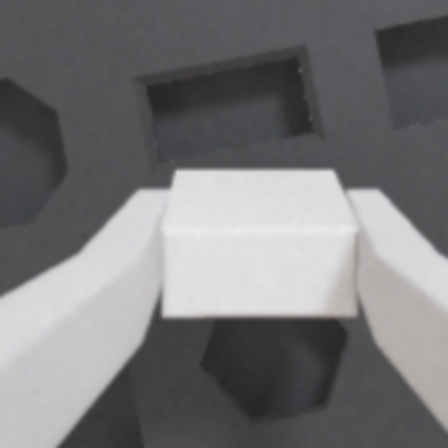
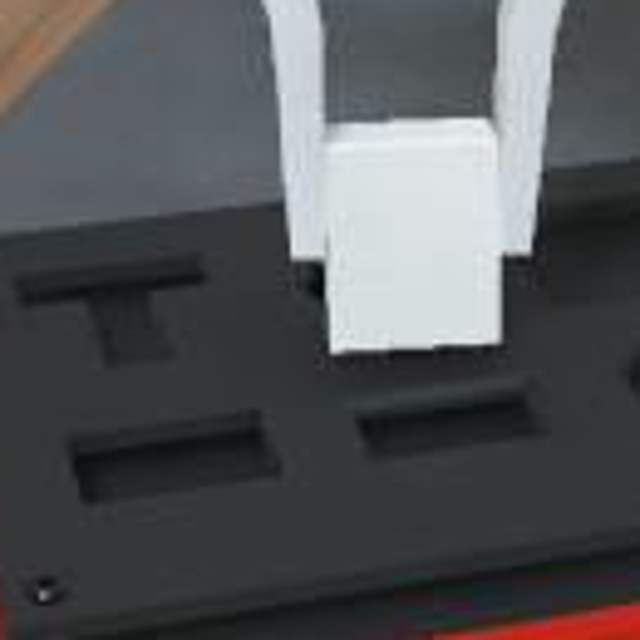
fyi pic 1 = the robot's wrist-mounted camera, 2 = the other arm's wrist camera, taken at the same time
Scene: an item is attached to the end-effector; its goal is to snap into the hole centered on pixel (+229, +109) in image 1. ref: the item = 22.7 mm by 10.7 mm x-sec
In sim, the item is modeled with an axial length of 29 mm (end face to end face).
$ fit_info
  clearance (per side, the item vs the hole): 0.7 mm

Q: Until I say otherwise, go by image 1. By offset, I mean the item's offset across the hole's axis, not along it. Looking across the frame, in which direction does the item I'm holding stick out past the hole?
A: To the right.
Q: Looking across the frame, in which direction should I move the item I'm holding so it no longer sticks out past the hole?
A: To the left.
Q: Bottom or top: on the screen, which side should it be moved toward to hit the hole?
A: top
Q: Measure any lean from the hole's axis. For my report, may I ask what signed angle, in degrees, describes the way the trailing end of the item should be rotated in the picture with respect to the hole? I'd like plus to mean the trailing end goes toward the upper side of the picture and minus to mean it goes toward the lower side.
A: +11°
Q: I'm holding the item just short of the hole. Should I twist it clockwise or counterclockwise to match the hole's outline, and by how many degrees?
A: Counterclockwise, 11 degrees.
